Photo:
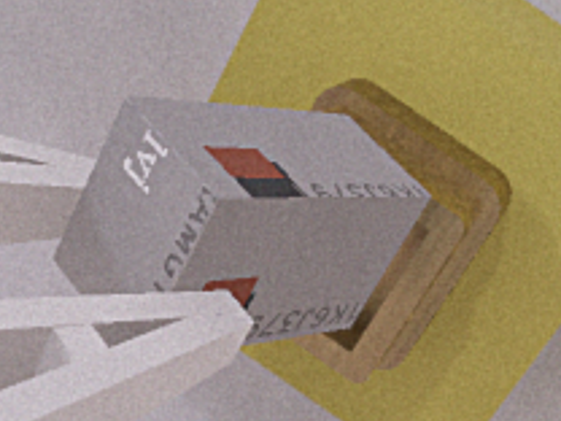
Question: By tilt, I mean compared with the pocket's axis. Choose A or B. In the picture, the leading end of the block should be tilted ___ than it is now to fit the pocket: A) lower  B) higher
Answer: B
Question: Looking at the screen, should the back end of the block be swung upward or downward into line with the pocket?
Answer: downward
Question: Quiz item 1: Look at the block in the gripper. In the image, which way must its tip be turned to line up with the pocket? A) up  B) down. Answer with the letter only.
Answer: A
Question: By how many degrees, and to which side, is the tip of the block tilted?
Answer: 20° to the right
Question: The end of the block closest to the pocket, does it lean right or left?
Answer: It leans right.
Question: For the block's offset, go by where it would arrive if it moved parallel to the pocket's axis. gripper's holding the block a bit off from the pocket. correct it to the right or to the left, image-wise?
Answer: to the left
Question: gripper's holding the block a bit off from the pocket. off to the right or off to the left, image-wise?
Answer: to the right
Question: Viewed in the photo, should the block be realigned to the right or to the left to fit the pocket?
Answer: Left
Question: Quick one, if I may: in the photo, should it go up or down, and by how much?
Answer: Down, 5.5 mm
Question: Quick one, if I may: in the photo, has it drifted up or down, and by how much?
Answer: Up, 5.5 mm
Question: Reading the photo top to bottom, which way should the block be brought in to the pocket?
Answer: Toward the bottom
